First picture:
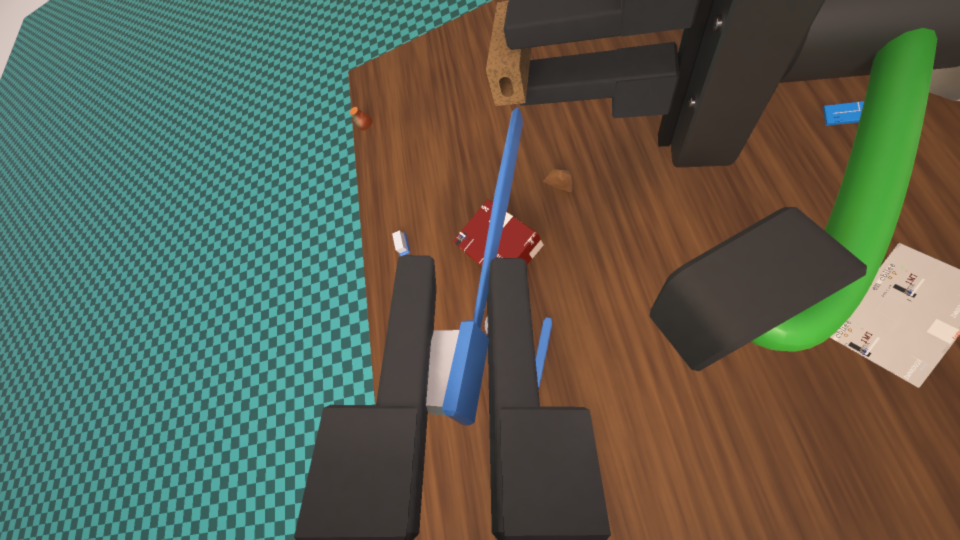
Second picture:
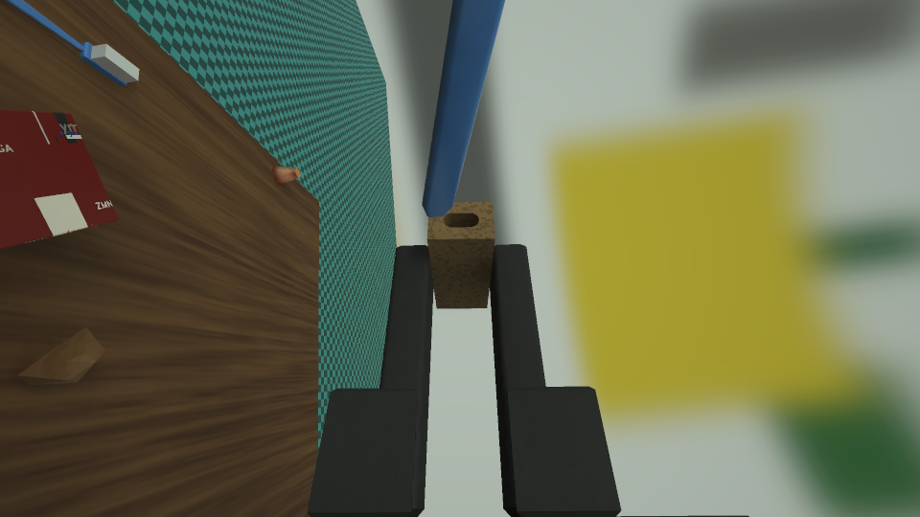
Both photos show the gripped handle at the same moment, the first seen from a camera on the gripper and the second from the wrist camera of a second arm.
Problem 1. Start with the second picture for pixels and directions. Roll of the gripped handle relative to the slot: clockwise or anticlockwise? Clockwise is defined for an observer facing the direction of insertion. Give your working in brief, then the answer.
Across its leading end, its midline runs from [426, 214] to [444, 213]
Matched to the slot, that would run from [426, 213] to [444, 215]
So it's rolled about 12° anticlockwise
Answer: Anticlockwise

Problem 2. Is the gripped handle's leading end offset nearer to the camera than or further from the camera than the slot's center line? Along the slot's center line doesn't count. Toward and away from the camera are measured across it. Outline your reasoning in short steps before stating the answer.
The second picture: leading end at [435, 214], slot at [460, 219]
The first picture: leading end at [518, 112], slot at [506, 87]
Let g be the gap along the axis, d the offset away from the second picture's camera, and s the offset to the right in the second picture
s ≈ -7.0 mm
In the second picture it looks 1.6 mm out along the axis: 0.65 g + 0.76 d + 0.04 s = 1.6
In the first picture it looks 6.8 mm across the axis (right is positive): -0.94 d - 0.34 s = 6.8
Solving: g = 8.4 mm, d = -4.7 mm
Answer: Nearer

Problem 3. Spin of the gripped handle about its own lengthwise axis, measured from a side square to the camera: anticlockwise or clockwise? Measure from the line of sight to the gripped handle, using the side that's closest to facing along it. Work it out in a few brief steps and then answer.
Across its leading end, its midline runs from [426, 214] to [444, 213]
Square to the camera, that would run from [426, 212] to [444, 216]
So it's rolled about 18° anticlockwise
Answer: Anticlockwise

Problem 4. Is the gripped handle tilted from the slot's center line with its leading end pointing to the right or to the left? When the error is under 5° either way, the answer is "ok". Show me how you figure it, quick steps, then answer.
Leading end at [435, 214]
30 mm back along its center line: [455, 114]
If it were straight, that would be at [425, 112]
The difference has a component of 29.9 px to the right
At about 5.07 px/mm, that's 29.9 / 5.07 = 5.9 mm
Its tail end leans asin(5.9 / 30) = 11° that way, so its leading end points to the left
Answer: Left

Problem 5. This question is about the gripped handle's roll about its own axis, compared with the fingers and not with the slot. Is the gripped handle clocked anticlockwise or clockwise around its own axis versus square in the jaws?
Anticlockwise

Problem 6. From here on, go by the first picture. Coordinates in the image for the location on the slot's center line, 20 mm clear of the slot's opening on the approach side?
[501, 122]

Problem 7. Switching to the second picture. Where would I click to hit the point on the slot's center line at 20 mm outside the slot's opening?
[460, 166]

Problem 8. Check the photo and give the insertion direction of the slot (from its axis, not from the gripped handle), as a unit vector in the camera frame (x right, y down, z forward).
[0.01, 0.57, 0.82]

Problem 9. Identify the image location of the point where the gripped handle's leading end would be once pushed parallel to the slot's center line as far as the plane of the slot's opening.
[437, 233]

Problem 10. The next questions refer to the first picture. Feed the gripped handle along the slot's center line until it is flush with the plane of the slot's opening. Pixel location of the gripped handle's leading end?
[520, 98]

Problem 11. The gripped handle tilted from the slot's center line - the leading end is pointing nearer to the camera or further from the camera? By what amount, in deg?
Further, 11°

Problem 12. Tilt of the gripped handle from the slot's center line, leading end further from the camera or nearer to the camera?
Further
